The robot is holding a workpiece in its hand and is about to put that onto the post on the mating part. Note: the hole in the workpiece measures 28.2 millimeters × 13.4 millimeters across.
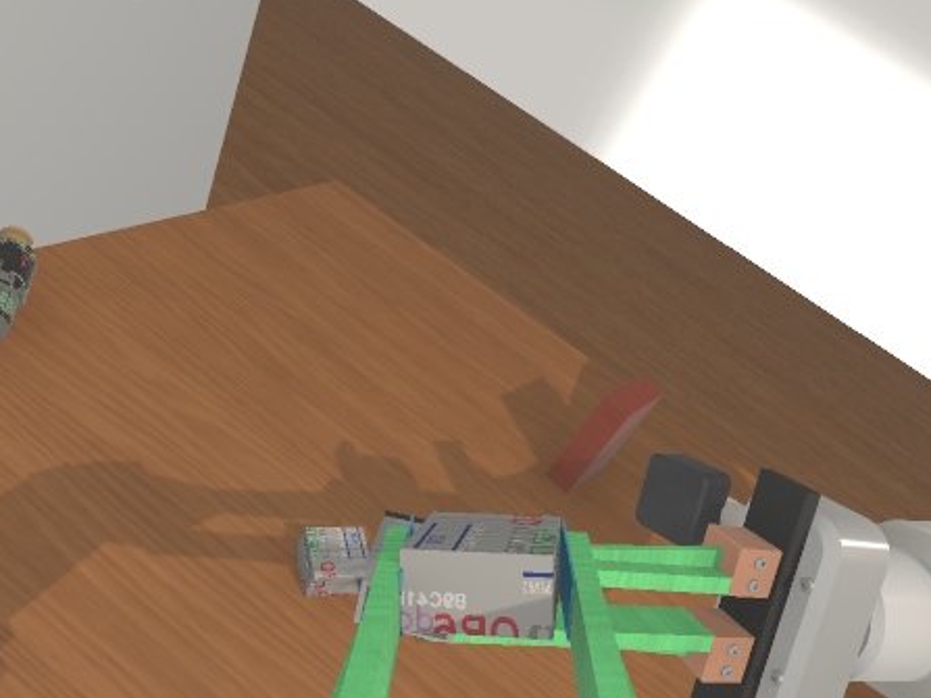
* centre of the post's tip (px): (407, 612)
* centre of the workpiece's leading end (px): (495, 548)
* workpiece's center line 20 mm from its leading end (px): (483, 575)
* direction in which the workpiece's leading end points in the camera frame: [0.16, -0.07, 0.99]
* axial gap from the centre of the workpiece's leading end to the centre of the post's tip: 3.5 mm
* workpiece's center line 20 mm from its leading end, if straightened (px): (496, 584)
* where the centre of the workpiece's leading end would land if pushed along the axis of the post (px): (495, 543)
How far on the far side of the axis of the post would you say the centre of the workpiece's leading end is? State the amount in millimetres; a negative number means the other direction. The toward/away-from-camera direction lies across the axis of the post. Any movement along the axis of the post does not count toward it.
-22.3
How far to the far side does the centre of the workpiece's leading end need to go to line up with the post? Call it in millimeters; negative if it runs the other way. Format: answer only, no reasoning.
22.3
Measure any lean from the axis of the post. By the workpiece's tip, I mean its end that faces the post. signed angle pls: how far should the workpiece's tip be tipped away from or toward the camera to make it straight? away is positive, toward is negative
-5°
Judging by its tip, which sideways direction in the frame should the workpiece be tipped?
Left
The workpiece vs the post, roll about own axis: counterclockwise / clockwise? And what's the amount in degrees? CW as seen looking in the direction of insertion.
counterclockwise, 14°
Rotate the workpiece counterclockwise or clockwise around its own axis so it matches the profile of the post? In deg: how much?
clockwise, 14°
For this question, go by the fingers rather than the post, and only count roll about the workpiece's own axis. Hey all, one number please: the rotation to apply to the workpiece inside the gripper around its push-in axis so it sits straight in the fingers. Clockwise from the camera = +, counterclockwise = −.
2°
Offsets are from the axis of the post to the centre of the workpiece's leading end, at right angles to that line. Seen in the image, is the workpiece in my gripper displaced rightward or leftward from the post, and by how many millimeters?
Rightward, 21.3 mm
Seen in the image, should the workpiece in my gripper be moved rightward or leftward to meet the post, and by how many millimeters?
Leftward, 21.3 mm
